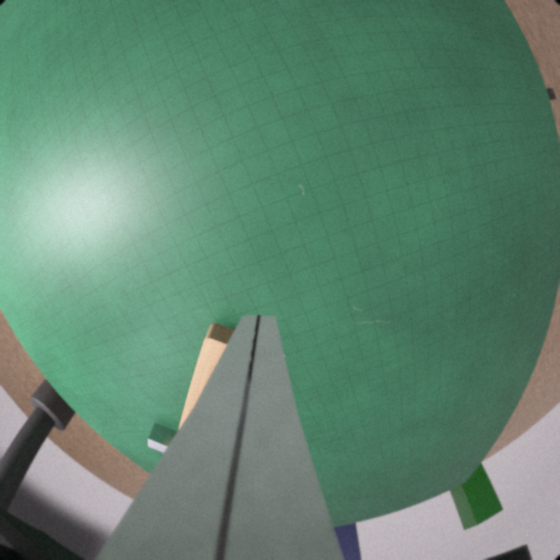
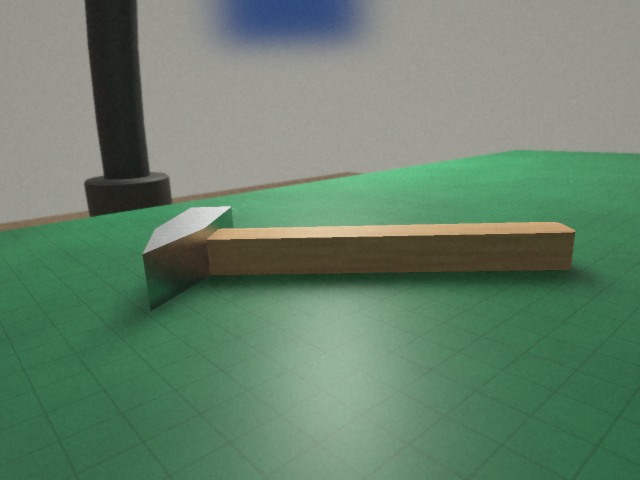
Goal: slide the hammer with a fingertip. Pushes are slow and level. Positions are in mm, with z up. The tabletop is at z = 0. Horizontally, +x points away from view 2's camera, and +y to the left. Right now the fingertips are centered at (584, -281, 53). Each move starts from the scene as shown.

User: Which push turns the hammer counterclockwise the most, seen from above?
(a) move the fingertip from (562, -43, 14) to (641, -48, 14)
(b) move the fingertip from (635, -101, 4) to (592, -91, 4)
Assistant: (a)

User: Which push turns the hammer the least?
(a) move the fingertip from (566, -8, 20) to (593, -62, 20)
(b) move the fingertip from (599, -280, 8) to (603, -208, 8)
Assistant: (b)

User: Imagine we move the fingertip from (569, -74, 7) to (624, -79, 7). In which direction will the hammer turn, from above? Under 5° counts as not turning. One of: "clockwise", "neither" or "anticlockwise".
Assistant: anticlockwise

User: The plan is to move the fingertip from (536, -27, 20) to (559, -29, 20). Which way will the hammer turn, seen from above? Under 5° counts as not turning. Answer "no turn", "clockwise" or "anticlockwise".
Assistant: no turn

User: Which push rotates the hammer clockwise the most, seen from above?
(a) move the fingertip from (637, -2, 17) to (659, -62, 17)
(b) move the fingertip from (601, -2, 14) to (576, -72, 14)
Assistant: (a)
